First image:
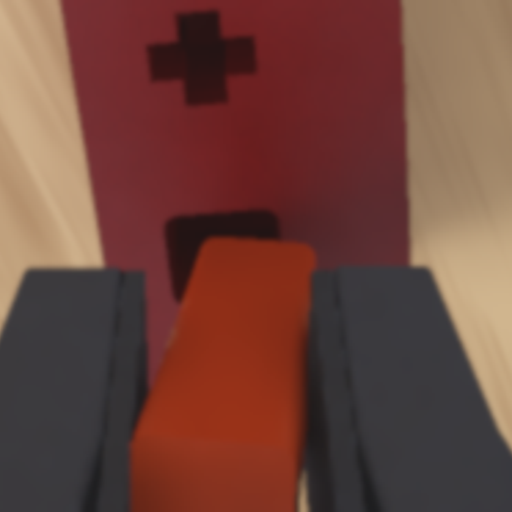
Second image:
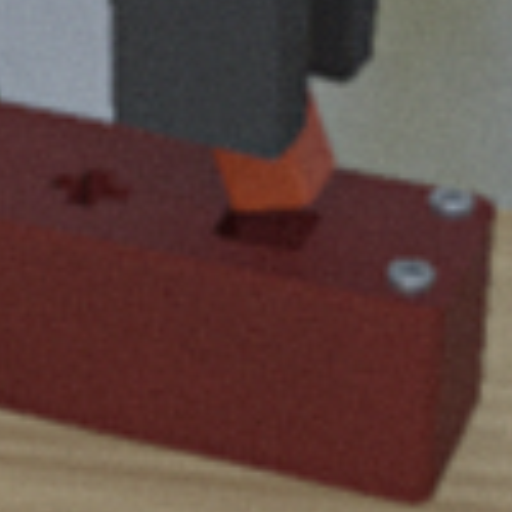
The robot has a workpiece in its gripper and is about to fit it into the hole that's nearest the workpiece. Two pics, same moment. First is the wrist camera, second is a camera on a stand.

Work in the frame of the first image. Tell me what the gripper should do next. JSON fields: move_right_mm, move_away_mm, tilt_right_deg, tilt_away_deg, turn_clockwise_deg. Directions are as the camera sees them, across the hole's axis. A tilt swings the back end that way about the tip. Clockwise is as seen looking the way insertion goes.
{"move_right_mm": -3.2, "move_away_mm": -1.0, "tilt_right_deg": 7, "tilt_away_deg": 20, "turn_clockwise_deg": -5}
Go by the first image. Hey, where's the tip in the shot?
(257, 296)
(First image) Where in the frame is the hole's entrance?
(224, 258)
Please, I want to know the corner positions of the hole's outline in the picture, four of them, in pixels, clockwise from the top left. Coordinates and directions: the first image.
(161, 216), (278, 207), (286, 299), (173, 307)
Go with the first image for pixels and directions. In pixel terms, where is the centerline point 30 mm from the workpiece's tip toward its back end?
(220, 472)
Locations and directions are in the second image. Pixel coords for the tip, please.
(285, 184)
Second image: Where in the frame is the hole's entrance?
(267, 224)
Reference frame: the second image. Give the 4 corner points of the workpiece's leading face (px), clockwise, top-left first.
(261, 164), (340, 158), (309, 205), (229, 211)
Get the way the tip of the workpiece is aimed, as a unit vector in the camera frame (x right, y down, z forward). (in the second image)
[0.34, 0.91, 0.25]
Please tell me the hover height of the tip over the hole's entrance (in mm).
4.4 mm
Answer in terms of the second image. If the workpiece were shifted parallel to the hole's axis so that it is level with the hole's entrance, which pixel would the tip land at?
(283, 215)
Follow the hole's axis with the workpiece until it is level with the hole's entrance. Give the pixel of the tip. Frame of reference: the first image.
(256, 265)
